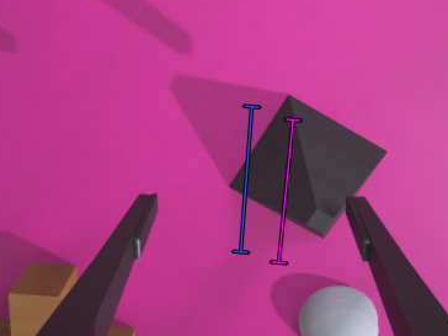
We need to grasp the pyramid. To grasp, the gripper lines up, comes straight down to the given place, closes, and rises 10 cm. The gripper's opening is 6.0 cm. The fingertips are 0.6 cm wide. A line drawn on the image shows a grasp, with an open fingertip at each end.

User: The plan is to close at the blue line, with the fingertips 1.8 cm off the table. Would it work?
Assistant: No
